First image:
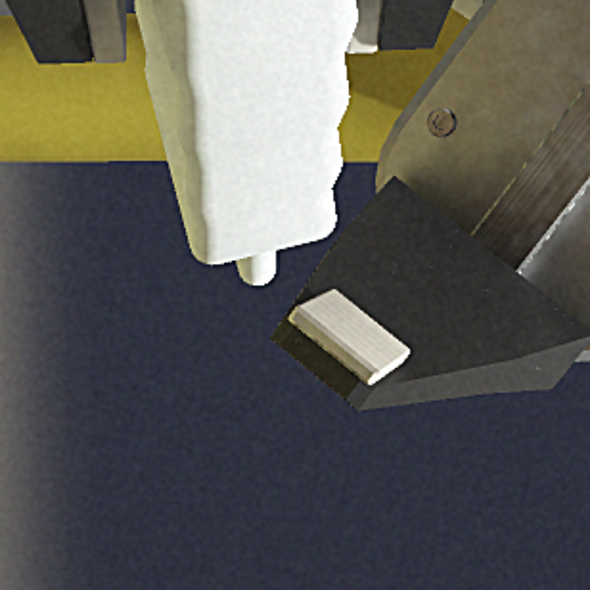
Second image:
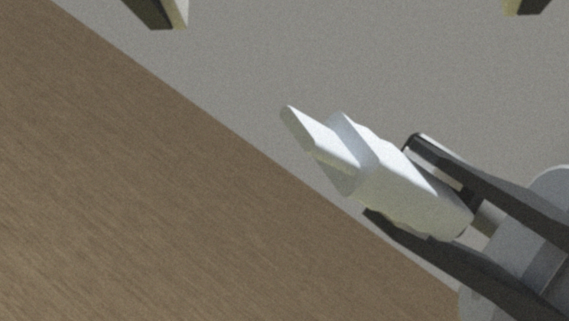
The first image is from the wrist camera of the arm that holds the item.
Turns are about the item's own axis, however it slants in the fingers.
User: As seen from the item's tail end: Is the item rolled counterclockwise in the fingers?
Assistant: Yes
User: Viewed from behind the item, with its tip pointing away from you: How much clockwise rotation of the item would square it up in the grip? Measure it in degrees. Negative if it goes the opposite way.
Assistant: 12
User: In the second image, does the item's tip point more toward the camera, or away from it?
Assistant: Toward
